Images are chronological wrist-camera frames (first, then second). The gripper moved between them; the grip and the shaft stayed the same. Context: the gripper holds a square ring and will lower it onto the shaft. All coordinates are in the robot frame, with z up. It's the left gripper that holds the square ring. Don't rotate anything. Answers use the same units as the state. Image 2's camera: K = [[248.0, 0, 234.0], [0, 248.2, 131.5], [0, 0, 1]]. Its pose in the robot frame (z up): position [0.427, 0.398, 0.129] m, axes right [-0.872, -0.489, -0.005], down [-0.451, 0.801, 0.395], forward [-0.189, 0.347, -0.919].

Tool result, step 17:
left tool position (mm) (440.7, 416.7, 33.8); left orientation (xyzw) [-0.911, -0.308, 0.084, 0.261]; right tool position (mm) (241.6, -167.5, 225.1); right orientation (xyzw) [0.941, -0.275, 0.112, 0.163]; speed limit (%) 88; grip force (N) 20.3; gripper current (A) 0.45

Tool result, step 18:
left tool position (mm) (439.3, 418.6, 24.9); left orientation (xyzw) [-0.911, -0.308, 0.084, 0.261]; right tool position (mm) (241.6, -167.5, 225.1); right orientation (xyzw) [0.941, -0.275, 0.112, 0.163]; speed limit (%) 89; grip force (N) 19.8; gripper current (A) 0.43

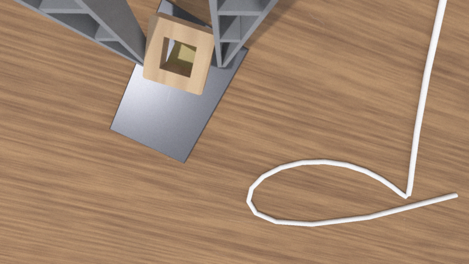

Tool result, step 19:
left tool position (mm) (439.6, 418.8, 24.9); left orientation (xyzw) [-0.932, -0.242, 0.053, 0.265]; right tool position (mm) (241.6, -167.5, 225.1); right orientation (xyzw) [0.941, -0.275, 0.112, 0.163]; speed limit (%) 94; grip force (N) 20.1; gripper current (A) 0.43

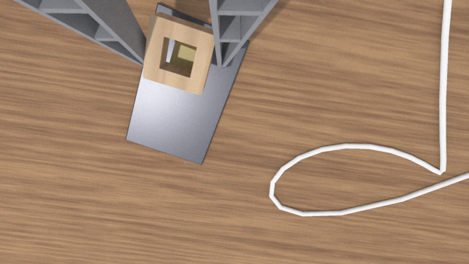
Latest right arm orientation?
[0.941, -0.275, 0.112, 0.163]

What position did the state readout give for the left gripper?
(439.6, 418.8, 24.9)
